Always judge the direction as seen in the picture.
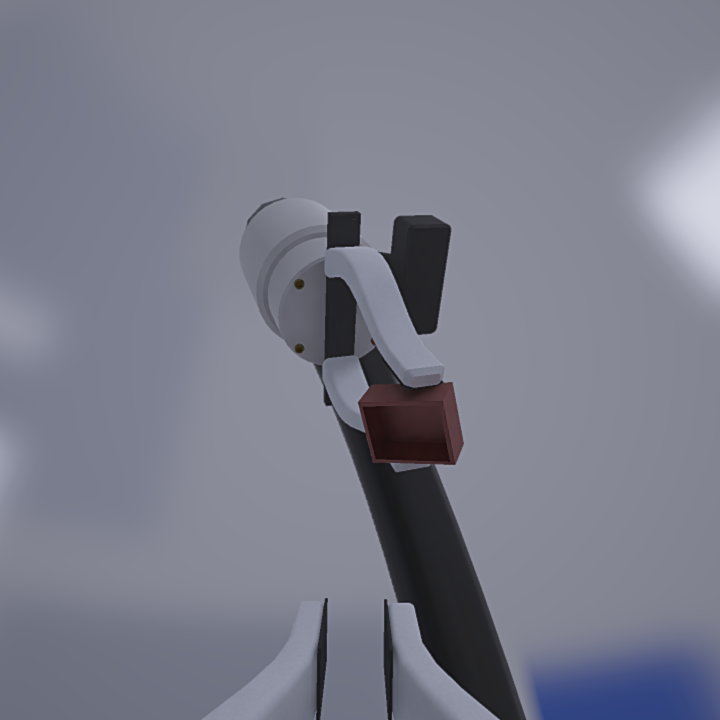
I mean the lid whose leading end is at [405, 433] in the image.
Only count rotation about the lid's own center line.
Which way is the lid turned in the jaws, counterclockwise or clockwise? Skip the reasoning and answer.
Counterclockwise
